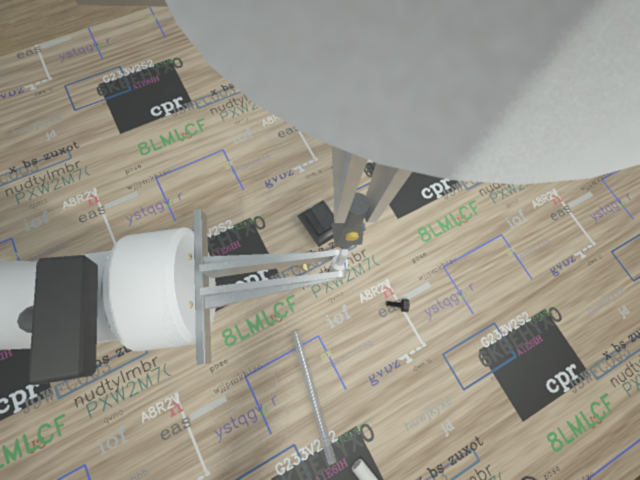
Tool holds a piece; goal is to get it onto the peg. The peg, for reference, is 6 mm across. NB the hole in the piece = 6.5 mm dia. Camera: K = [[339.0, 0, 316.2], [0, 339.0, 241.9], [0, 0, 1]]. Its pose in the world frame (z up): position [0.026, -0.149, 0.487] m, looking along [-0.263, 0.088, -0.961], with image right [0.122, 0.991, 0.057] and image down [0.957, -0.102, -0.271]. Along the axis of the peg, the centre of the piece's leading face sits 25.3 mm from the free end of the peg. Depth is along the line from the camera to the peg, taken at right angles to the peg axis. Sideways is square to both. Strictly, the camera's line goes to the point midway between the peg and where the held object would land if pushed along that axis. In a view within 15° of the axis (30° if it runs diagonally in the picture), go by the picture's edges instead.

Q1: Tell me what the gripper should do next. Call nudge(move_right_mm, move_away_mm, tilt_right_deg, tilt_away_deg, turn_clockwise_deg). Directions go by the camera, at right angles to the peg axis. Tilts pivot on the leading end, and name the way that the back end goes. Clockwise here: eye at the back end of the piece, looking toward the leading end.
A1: nudge(3.1, 2.0, 1, 1, 0)
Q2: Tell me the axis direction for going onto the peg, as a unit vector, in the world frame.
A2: [0.03, 0.00, -1.00]
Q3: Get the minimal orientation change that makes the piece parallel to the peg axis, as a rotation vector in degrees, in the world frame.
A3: [-2, 0, 0]
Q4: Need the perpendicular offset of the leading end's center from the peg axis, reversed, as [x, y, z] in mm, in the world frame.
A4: [0.0, 3.6, 0.0]
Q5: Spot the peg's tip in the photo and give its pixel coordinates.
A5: [344, 252]
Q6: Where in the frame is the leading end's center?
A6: [344, 241]
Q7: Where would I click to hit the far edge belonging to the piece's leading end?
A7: [348, 233]
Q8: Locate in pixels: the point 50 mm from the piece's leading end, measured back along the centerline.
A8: [357, 205]
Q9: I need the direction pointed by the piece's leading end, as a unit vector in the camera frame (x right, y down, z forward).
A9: [-0.03, 0.30, 0.95]
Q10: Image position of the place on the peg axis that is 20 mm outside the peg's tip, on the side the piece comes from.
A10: [349, 243]
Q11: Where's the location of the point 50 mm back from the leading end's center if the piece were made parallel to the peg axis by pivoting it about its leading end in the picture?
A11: [360, 205]
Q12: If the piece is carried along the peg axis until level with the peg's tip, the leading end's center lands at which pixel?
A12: [339, 253]
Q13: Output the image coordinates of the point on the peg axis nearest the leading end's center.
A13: [350, 240]
